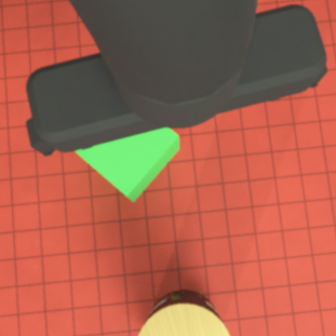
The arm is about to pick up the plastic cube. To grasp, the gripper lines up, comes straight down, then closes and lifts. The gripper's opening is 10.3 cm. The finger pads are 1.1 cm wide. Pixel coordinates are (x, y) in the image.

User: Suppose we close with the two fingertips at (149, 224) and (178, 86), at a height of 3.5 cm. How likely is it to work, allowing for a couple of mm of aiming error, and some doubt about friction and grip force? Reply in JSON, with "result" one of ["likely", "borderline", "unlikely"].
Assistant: {"result": "unlikely"}
